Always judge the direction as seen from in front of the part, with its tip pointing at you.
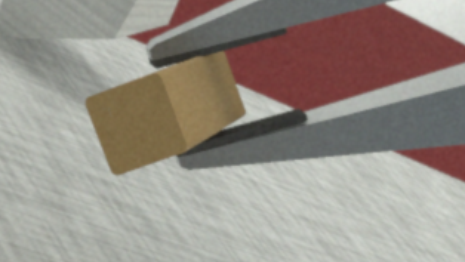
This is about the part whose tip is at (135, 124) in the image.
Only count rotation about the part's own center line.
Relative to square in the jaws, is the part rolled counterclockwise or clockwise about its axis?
Counterclockwise
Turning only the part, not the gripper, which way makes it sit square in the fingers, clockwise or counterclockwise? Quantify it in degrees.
8° clockwise
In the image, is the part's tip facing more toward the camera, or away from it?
Toward
